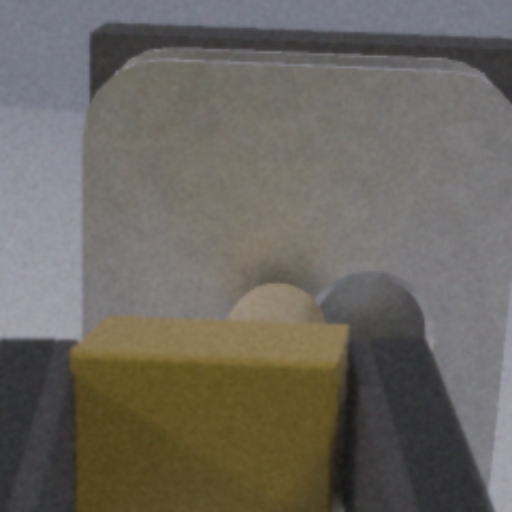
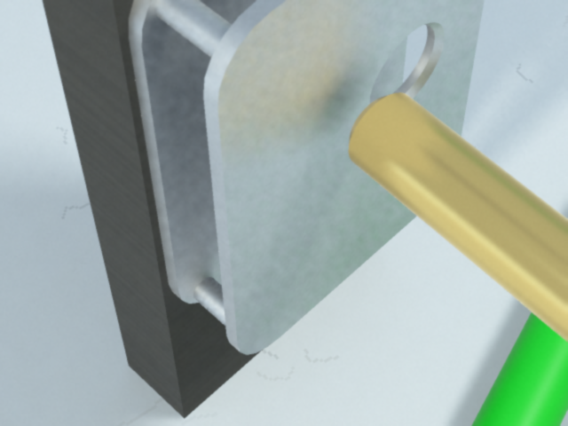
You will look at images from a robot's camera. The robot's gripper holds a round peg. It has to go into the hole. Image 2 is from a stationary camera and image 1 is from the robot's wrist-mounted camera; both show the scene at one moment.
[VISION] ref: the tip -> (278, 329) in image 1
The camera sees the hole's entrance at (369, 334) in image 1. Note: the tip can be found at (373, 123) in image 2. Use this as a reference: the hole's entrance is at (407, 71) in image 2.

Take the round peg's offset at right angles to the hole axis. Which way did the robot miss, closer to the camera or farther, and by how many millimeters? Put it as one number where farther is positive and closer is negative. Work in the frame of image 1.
-2.4 mm

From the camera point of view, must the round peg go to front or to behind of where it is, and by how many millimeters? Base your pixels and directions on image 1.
To behind, 2.4 mm

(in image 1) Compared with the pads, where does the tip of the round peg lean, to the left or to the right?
Right

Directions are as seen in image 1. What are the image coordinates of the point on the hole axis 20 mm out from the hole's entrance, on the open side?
(375, 380)

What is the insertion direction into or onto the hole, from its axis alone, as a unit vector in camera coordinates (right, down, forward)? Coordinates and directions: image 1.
[0.06, -0.34, 0.94]

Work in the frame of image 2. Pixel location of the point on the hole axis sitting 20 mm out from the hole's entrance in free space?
(505, 140)

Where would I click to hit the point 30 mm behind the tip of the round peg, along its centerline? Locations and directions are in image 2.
(517, 239)

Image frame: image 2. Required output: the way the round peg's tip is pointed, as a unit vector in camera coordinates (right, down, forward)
[-0.64, -0.58, 0.50]

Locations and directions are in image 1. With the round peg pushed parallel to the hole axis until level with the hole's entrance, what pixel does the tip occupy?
(279, 321)

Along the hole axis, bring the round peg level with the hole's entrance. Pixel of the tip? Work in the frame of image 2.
(354, 109)

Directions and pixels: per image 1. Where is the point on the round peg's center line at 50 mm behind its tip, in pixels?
(228, 430)

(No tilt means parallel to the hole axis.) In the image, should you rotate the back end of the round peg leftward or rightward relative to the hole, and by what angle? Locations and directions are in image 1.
Rightward, 5°

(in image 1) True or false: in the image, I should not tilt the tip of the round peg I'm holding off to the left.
False

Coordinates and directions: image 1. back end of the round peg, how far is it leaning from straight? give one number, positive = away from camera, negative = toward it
-4°

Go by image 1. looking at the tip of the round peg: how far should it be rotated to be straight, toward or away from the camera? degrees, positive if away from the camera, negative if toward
-4°

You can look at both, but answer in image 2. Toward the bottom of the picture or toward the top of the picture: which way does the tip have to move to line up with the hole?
Up

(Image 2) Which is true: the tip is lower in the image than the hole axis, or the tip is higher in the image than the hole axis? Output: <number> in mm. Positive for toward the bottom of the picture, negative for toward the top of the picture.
9.6

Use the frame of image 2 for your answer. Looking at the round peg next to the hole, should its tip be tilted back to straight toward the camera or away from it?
Its tip should be tilted back toward the camera.
